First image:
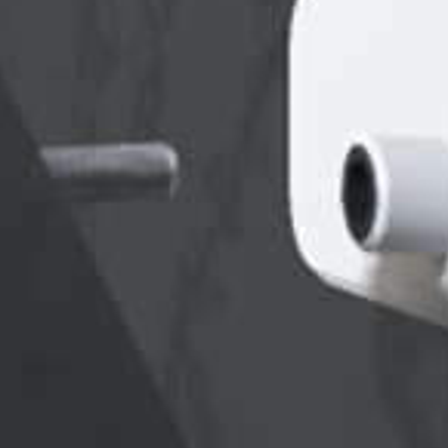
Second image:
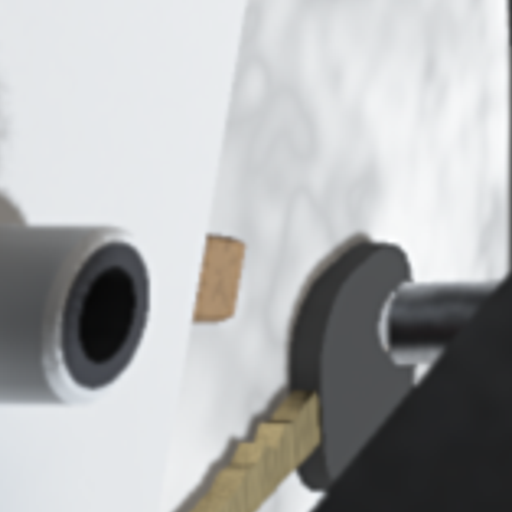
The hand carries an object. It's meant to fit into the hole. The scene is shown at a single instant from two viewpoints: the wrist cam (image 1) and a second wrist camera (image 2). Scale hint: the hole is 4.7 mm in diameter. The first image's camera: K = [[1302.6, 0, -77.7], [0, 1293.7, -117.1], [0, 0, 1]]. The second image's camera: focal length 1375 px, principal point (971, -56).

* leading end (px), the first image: (173, 170)
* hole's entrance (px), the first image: (359, 192)
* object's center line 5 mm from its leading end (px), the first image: (105, 173)
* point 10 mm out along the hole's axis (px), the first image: (224, 185)
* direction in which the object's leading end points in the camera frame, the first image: [1.00, -0.04, 0.02]
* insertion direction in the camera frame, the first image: [1.00, 0.06, 0.04]
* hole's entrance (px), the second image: (107, 314)
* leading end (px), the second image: (394, 323)
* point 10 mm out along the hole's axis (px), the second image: (309, 317)
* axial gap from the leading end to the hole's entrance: 13.9 mm
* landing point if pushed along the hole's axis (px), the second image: (117, 318)
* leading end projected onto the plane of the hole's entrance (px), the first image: (360, 178)
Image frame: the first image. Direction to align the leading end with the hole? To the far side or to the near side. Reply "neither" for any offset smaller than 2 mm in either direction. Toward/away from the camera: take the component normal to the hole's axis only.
neither
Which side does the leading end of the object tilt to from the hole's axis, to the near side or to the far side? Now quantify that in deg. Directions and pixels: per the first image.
2.5° to the near side
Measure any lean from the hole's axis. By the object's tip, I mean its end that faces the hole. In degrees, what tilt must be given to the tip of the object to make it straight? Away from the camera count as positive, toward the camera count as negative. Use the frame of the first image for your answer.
+2.5°
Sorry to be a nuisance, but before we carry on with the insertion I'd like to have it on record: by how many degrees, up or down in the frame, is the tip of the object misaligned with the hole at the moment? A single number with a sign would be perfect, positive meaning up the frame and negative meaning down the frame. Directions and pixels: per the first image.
+5.1°
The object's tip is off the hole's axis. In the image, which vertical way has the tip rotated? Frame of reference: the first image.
Up
